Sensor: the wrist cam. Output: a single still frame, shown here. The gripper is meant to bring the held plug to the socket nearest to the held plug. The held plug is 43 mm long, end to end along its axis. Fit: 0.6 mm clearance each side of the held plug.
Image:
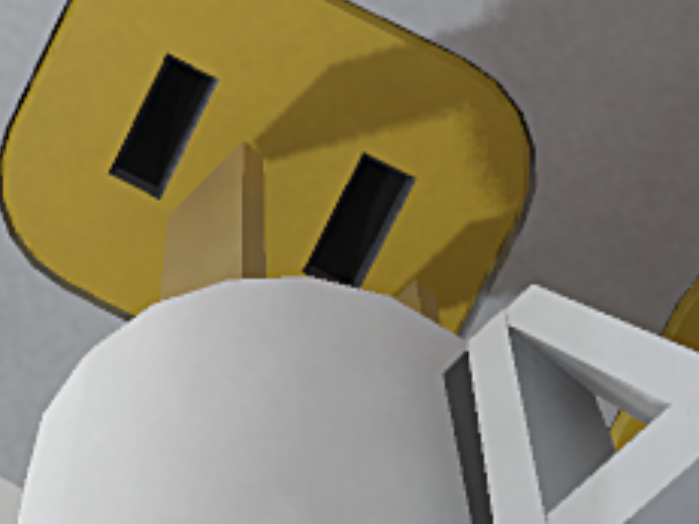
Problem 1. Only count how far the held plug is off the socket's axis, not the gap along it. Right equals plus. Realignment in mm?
-3 mm

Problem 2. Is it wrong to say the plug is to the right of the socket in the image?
No

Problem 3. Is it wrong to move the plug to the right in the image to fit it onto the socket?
Yes

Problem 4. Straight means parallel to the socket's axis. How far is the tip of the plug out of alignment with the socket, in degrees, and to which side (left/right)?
3 degrees, left

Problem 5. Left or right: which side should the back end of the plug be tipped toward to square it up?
Left

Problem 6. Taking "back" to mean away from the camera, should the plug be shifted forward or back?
forward

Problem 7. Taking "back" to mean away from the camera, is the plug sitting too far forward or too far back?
too far back

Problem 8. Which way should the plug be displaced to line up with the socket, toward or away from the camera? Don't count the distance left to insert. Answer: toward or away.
toward

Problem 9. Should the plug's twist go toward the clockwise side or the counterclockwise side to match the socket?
counterclockwise

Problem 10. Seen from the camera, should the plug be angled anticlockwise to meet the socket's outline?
Yes

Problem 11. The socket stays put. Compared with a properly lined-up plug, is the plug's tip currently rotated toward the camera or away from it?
The tip is rotated 7° toward the camera.

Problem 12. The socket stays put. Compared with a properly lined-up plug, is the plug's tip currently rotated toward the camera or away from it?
The tip is rotated 7° toward the camera.

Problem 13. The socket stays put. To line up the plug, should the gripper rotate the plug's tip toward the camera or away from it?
Rotate the tip 7° away from the camera.
